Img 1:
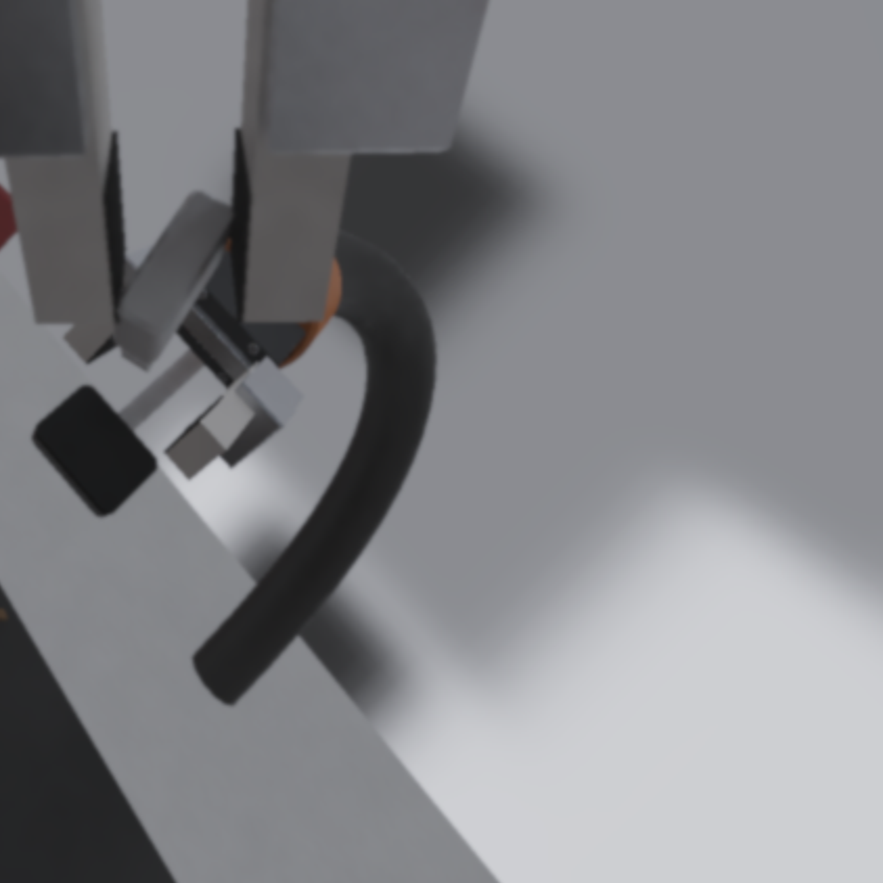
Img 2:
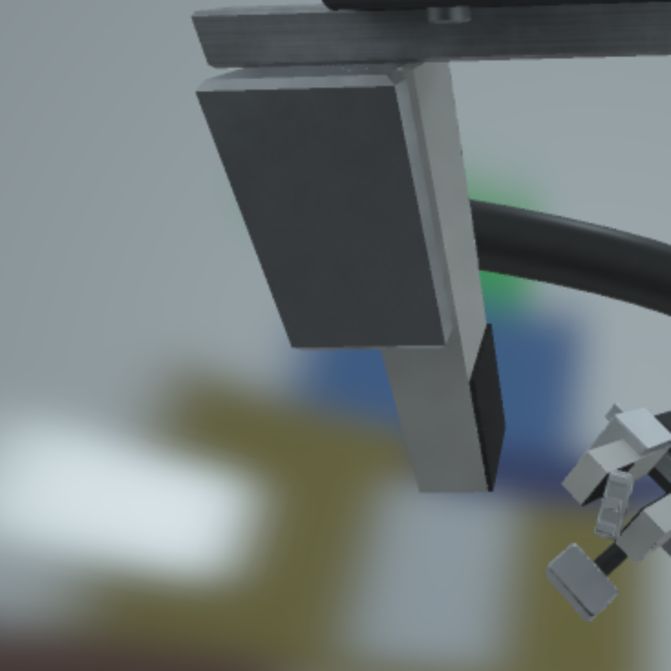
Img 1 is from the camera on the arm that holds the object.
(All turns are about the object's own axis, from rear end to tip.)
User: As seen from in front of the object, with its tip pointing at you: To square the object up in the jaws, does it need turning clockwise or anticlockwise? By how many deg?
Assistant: Clockwise, 32 deg

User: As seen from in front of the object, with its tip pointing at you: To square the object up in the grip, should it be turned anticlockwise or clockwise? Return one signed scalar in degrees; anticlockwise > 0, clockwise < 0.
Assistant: -32
